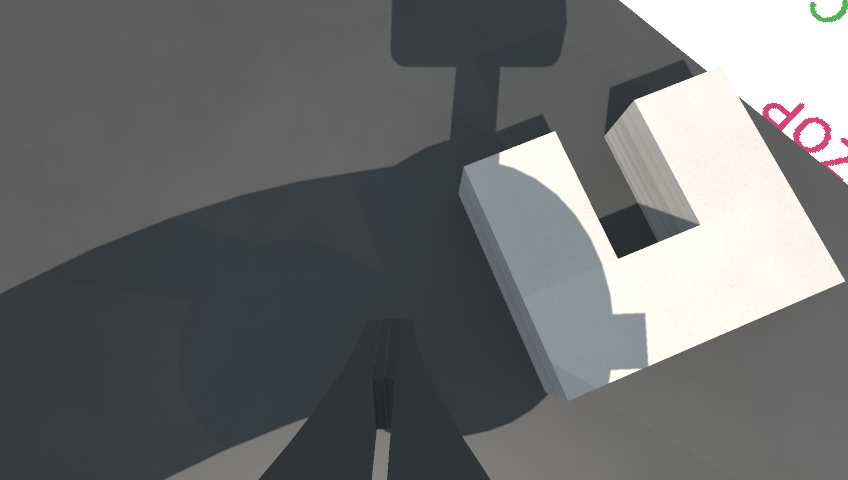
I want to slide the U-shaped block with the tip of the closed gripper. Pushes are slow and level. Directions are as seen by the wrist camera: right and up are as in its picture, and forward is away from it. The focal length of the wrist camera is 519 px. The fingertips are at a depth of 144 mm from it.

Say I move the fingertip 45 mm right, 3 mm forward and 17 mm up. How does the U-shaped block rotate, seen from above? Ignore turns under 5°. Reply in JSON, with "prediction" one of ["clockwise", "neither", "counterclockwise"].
{"prediction": "neither"}
